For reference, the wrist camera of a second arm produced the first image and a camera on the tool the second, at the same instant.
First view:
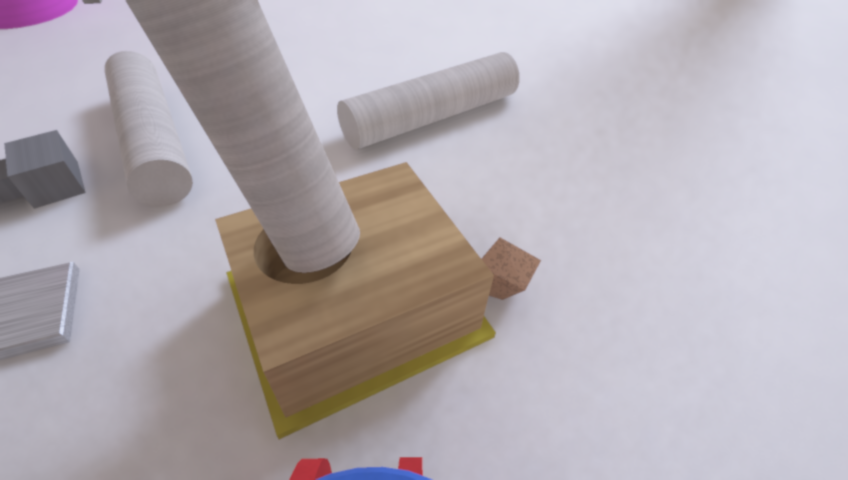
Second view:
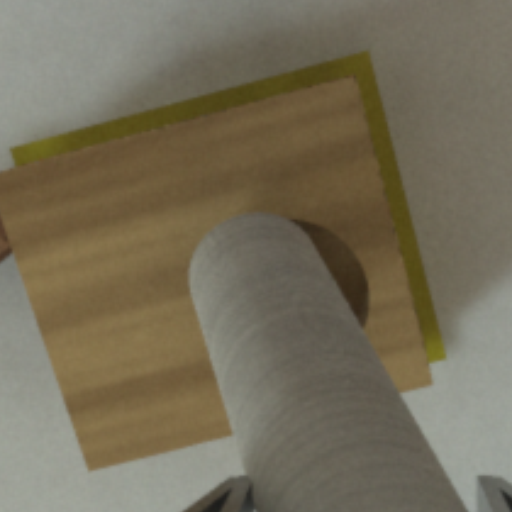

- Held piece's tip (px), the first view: (321, 243)
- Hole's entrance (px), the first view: (303, 244)
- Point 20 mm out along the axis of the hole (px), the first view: (290, 187)
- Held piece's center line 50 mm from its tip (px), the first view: (217, 43)
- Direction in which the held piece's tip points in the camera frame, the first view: [0.26, 0.75, 0.61]
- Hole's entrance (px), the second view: (288, 300)
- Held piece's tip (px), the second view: (255, 275)
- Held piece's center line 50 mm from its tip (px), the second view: (326, 441)
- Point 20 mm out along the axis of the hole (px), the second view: (279, 328)
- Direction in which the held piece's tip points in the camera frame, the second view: [-0.25, -0.45, 0.85]
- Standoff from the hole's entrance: 4.8 mm
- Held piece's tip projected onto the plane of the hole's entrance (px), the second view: (257, 269)
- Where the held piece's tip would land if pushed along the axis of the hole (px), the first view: (323, 255)
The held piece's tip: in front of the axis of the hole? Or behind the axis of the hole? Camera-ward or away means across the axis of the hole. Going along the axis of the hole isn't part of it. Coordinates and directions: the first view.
In front
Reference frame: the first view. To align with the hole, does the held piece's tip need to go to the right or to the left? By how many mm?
Left, 4.4 mm
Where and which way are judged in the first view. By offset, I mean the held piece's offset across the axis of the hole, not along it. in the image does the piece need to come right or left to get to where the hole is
left
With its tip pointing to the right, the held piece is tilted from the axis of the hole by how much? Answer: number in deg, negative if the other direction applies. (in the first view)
13
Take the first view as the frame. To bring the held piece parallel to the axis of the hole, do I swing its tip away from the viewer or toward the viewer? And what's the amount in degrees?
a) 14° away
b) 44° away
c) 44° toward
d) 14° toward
a
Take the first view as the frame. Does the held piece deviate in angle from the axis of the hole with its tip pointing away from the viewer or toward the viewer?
Toward
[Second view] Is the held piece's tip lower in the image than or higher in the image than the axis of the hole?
Higher
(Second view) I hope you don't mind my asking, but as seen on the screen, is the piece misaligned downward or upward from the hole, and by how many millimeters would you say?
Upward, 4.9 mm
